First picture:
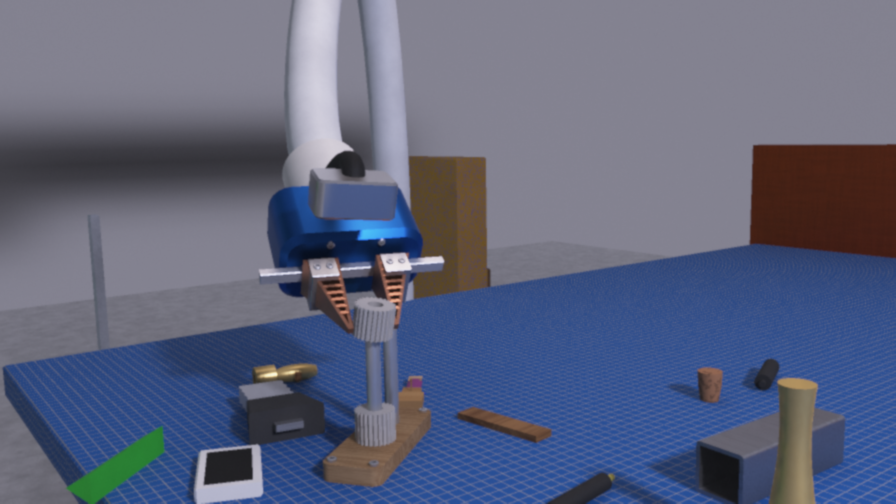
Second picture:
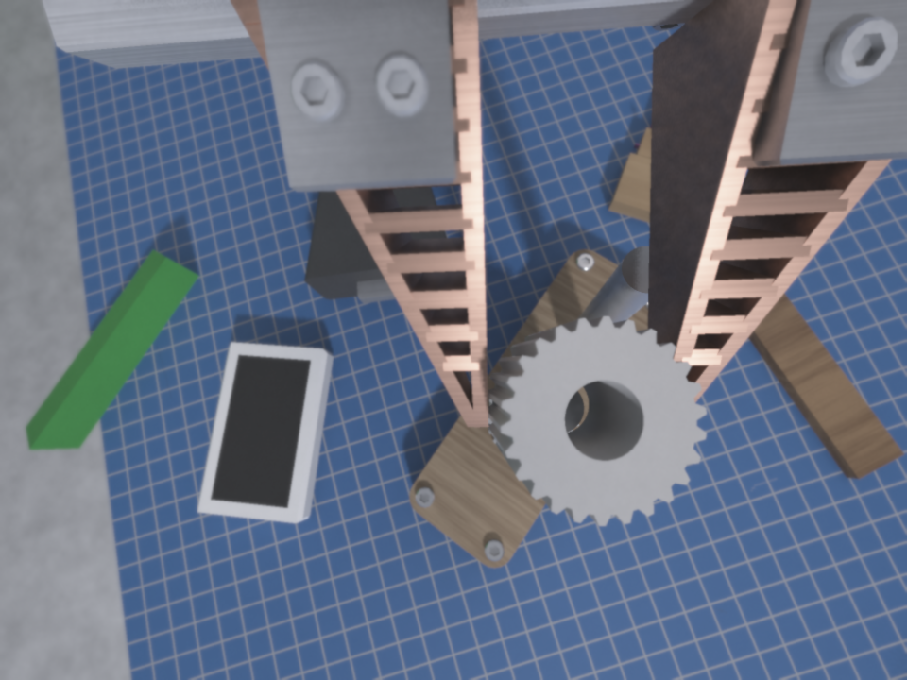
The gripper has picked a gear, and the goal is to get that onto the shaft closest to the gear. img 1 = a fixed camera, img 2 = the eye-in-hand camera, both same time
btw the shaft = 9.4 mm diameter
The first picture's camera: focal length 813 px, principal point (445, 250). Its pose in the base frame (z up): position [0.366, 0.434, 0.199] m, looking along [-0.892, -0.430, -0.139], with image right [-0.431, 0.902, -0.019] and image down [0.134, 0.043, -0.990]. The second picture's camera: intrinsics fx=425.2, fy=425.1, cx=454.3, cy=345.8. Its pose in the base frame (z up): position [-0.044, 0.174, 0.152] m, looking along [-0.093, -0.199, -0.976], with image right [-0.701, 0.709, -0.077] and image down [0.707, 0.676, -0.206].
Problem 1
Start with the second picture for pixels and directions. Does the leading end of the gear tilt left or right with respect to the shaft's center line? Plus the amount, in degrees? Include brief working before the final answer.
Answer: Leading end at (559, 404)
10 mm back along its center line: (578, 411)
If it were straight, that would be at (571, 399)
The difference has a component of 7.2 px right
At about 6.97 px/mm, that's 7.2 / 6.97 = 1.0 mm
Its tail end leans asin(1.0 / 10) = 6° that way, so its leading end points left
So: Left, 6 deg
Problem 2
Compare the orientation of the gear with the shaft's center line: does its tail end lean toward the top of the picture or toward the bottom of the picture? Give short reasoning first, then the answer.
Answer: Leading end at (559, 404)
10 mm back along its center line: (578, 411)
If it were straight, that would be at (571, 399)
The difference has a component of 11.6 px toward the bottom of the picture
At about 6.9 px/mm, that's 11.6 / 6.9 = 1.7 mm
Its tail end leans asin(1.7 / 10) = 10° that way, so its leading end points toward the top of the picture
So: Down
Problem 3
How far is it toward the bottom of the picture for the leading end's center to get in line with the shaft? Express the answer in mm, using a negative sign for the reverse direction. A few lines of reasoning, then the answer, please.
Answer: Leading end at (559, 404), shaft at (557, 406)
Gap along the axis ≈ 3.9 mm
Pushed straight on, it lands at (556, 405)
Its miss has a component of 0.9 px toward the top of the picture
Scale that way ≈ 5.66 px/mm
Offset = 0.9 / 5.66 = 0.2 mm
So: 0.2
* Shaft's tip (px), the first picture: (372, 340)
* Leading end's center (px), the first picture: (371, 334)
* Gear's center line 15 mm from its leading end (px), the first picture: (374, 311)
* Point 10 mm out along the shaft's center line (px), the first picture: (371, 324)
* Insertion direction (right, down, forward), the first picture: [0.02, 0.99, 0.14]
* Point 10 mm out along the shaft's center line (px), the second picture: (567, 402)
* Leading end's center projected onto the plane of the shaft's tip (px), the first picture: (372, 340)
